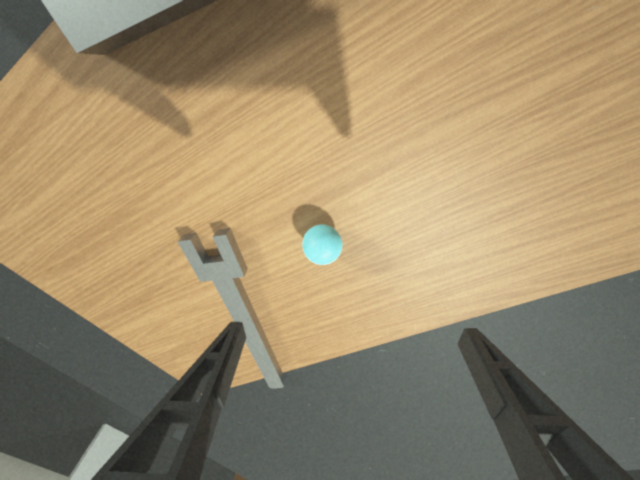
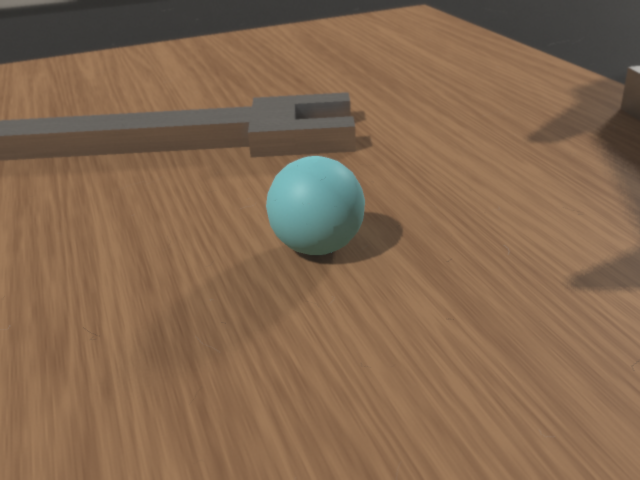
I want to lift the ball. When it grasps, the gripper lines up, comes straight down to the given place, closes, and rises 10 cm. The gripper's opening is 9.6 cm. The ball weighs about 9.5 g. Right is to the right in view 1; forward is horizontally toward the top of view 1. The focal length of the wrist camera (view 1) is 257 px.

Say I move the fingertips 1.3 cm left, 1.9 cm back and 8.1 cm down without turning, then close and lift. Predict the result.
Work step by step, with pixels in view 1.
Open fingertips: (262, 256) and (390, 259)
Their height above the table: 2.8 cm
Way in: clear.
The fingers overlap it by 0.3 cm from their tips.
They meet a corner or a slope.
That's too steep for friction to hold.
Answer: It slips out of the fingers as they lift.

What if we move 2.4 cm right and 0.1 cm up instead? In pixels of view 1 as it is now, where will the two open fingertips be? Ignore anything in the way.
(298, 333) and (518, 340)

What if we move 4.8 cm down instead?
(267, 263) and (426, 266)

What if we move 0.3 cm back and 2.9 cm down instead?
(260, 290) and (436, 294)

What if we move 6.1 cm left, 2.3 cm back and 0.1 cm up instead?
(132, 355) and (321, 362)

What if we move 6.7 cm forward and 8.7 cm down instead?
(268, 133) and (432, 133)

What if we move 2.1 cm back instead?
(251, 356) and (447, 363)

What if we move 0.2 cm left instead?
(241, 329) and (456, 335)
